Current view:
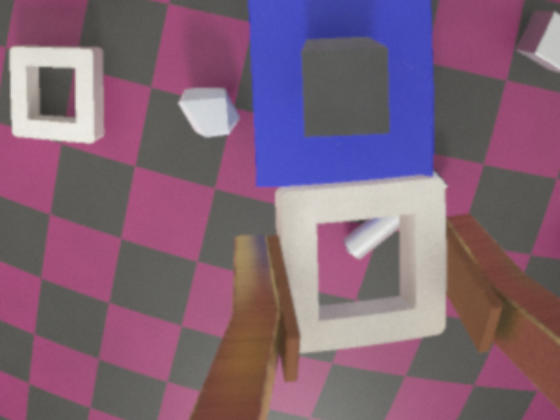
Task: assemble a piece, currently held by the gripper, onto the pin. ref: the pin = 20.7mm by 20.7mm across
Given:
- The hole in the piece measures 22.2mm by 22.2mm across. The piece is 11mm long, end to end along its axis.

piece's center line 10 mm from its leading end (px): [366, 266]
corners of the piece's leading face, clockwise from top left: [274, 187], [426, 174], [427, 319], [279, 337]
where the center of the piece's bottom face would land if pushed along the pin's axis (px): [353, 242]
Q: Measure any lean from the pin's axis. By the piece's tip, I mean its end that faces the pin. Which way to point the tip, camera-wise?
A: Toward the camera.
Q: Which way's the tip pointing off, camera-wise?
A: Away from the camera.
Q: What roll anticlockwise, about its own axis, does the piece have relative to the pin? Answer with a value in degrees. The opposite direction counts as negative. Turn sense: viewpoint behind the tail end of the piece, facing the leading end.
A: 0
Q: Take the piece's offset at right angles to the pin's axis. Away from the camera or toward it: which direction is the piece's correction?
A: Toward the camera.
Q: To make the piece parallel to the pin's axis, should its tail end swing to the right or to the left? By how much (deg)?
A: left, 13 degrees
